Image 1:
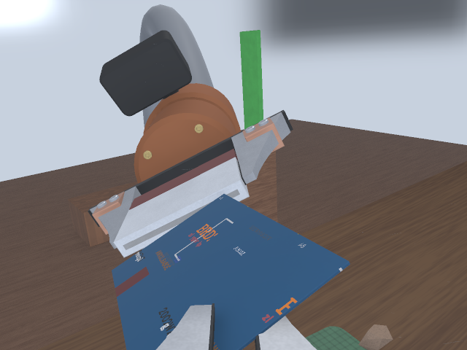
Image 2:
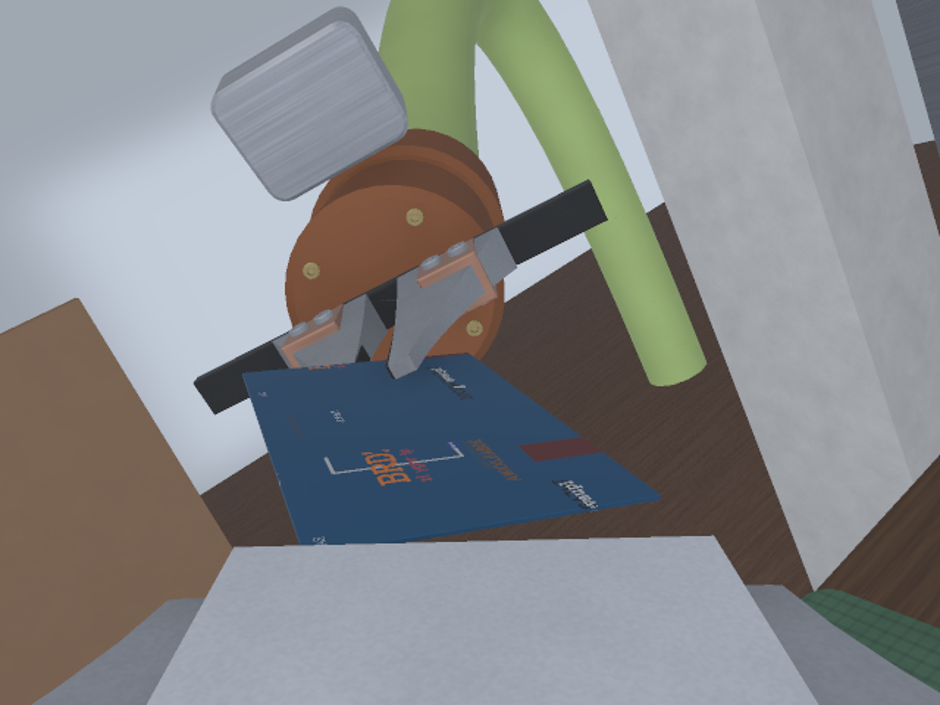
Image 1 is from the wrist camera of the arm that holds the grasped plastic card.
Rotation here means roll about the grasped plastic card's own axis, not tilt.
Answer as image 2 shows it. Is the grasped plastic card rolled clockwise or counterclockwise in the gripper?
clockwise
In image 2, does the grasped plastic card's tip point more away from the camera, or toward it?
toward
